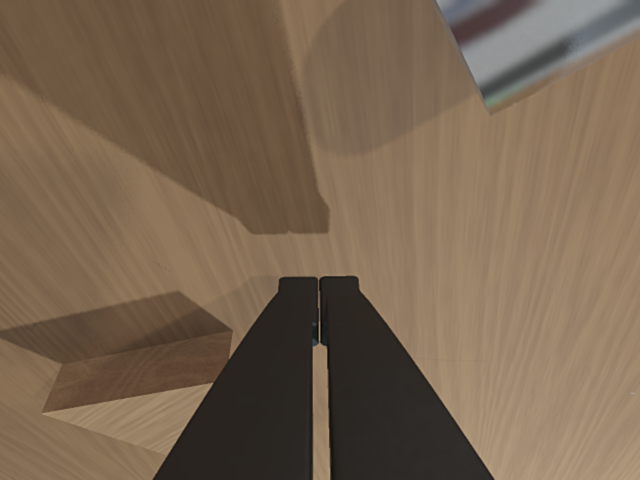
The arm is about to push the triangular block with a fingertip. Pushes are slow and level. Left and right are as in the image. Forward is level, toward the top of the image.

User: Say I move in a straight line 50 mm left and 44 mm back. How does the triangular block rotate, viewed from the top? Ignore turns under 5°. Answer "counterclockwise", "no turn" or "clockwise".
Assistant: clockwise

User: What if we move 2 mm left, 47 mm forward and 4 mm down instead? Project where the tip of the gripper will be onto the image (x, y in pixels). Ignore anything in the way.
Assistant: (306, 116)
